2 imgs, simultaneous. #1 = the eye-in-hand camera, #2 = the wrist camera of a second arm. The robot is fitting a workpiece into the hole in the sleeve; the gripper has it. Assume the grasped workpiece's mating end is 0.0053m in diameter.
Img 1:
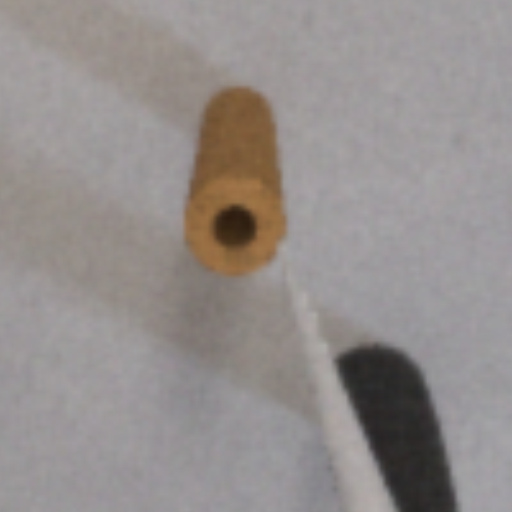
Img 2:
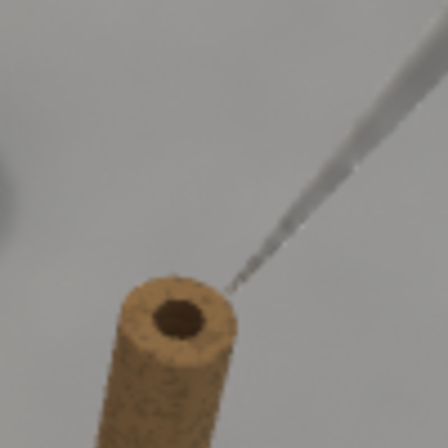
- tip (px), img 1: (279, 245)
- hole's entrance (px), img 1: (234, 227)
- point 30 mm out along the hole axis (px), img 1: (231, 305)
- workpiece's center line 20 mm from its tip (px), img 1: (310, 339)
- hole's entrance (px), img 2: (179, 319)
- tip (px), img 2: (230, 290)
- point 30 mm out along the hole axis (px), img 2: (217, 138)
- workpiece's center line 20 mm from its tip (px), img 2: (312, 196)
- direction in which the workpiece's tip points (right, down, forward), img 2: [-0.27, 0.47, 0.84]
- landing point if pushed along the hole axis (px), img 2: (226, 306)
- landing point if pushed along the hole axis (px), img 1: (278, 239)
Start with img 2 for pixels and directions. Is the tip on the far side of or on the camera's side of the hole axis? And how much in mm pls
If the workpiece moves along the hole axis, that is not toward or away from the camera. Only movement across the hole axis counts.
3 mm to the far side
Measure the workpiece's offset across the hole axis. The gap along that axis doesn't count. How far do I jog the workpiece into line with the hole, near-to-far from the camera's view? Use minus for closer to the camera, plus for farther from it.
-3 mm
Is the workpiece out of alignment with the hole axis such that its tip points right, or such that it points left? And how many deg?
18 deg left
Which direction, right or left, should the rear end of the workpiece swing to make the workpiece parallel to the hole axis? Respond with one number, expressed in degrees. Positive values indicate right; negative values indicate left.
-18
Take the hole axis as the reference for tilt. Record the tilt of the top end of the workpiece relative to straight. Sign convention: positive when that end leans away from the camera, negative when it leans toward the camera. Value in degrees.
-3°
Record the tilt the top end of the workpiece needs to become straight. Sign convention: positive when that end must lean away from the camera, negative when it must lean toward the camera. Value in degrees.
3°
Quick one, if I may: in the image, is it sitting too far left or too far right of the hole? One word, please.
right
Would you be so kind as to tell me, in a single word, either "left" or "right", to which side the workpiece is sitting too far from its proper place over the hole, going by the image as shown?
right
